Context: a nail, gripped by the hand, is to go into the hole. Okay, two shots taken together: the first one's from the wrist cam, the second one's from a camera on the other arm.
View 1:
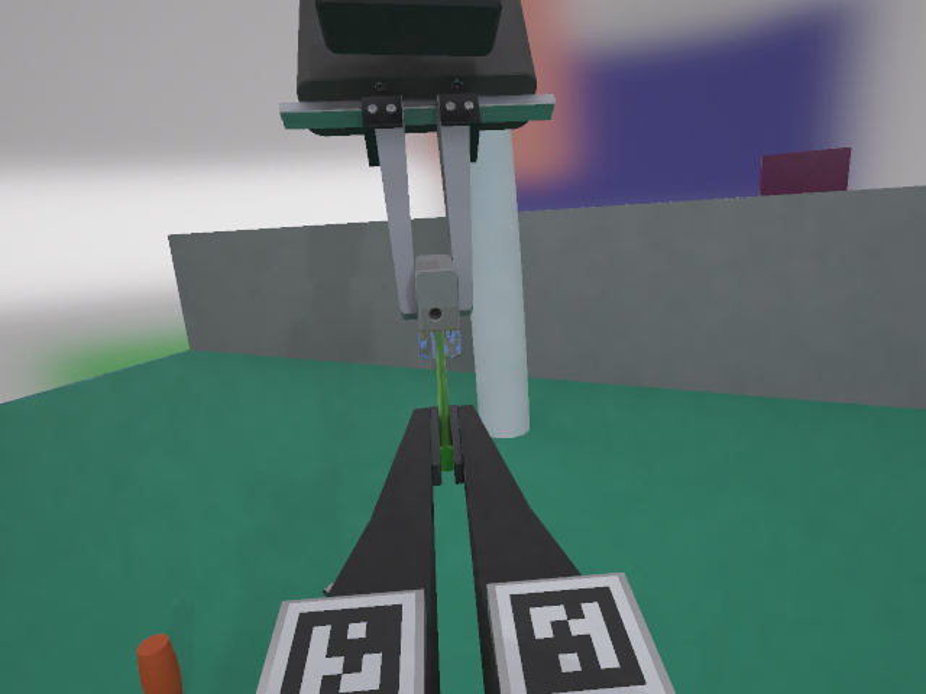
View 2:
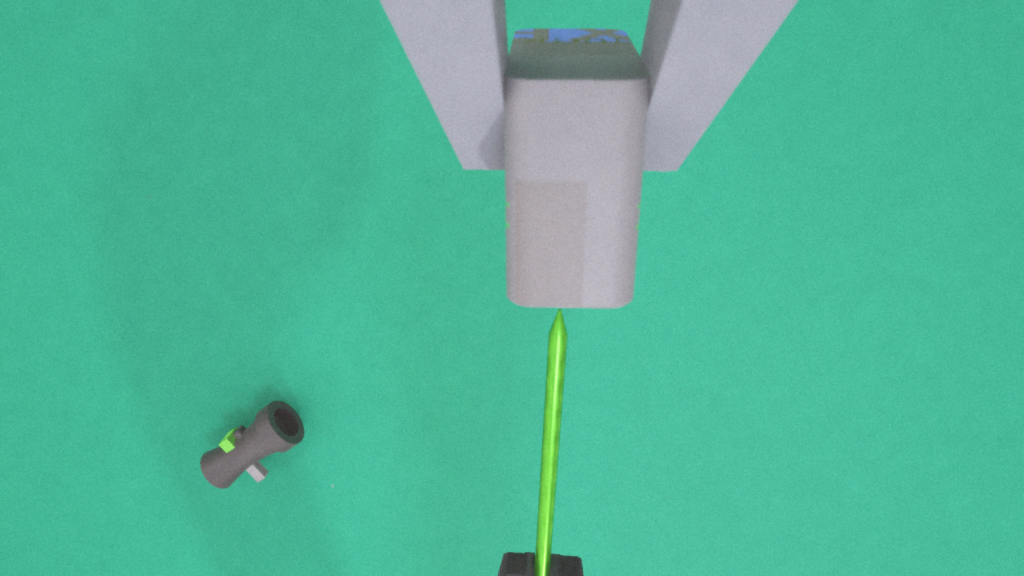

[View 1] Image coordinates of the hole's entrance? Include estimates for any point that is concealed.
(435, 314)
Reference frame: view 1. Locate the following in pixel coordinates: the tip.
(438, 331)
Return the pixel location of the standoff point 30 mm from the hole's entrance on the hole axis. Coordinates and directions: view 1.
(440, 344)
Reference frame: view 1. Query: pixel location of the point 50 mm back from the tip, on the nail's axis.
(443, 404)
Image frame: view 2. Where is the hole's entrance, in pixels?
(559, 251)
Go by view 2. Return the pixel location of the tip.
(559, 309)
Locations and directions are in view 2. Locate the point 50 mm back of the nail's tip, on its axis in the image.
(543, 544)
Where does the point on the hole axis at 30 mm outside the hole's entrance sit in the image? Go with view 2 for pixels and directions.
(554, 426)
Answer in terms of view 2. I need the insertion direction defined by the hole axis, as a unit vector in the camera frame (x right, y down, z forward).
[0.00, -0.89, -0.46]
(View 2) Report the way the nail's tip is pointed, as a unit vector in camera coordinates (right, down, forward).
[0.03, -0.86, -0.50]
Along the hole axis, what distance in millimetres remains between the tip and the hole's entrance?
10.7 mm
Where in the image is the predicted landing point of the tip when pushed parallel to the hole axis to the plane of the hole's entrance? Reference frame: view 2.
(561, 243)
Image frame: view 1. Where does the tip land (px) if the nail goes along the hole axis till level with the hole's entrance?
(436, 321)
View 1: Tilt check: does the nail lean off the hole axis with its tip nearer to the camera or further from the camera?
nearer
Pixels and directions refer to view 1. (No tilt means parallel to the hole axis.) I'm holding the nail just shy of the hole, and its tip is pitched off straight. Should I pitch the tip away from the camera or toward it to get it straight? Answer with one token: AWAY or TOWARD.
AWAY
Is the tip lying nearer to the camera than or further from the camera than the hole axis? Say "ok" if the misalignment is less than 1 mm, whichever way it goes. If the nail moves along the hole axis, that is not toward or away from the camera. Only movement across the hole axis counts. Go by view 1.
further
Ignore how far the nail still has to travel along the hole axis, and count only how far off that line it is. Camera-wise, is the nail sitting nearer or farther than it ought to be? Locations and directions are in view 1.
farther
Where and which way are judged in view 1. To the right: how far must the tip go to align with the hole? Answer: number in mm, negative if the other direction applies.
-0.1
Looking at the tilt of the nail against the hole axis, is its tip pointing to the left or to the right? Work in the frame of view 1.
right
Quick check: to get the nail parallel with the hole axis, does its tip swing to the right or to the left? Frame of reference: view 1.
left
